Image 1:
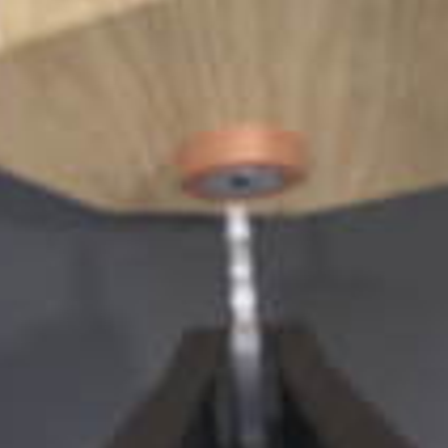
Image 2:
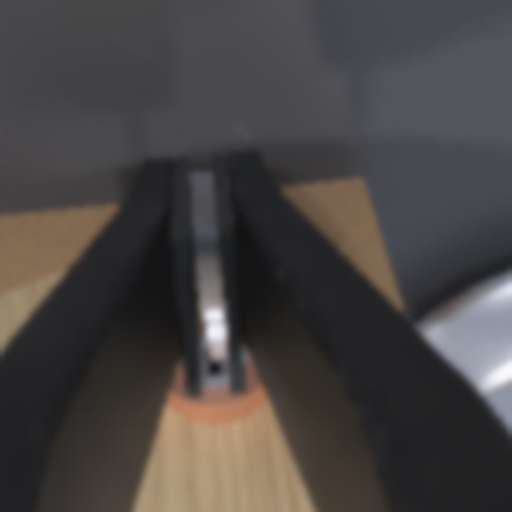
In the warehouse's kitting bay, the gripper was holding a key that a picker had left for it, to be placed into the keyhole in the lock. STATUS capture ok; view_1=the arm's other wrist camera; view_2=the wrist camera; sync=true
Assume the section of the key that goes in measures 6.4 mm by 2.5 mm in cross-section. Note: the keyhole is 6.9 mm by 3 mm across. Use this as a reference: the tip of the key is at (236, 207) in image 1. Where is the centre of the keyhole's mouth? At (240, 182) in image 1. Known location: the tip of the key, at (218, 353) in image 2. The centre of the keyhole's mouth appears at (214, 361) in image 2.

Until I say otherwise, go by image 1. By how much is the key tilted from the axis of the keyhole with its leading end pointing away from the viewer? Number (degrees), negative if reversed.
+1.0

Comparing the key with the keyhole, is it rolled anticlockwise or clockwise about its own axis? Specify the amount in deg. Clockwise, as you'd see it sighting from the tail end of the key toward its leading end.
Unclear from this view: somewhere between 30.0° clockwise and 5.0° anticlockwise. I'd look again from closer, or from another side.

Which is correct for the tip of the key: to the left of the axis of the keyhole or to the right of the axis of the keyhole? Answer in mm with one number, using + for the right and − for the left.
-0.9

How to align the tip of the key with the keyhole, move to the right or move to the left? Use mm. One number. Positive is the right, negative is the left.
+0.9

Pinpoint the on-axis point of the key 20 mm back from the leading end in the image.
(245, 331)

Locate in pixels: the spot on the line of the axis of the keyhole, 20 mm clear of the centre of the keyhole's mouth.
(250, 304)

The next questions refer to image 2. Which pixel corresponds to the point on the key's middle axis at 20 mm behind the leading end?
(211, 279)

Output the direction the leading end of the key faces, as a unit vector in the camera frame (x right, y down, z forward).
[0.05, 0.79, 0.60]

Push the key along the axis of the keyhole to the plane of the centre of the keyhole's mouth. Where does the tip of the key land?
(220, 369)

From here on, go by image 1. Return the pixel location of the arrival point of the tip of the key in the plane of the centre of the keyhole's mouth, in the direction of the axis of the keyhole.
(234, 178)

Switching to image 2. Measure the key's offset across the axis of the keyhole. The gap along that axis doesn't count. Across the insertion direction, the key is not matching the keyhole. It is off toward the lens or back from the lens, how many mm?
Toward the lens, 2.1 mm.

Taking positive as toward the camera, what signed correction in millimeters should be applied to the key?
-2.1 mm
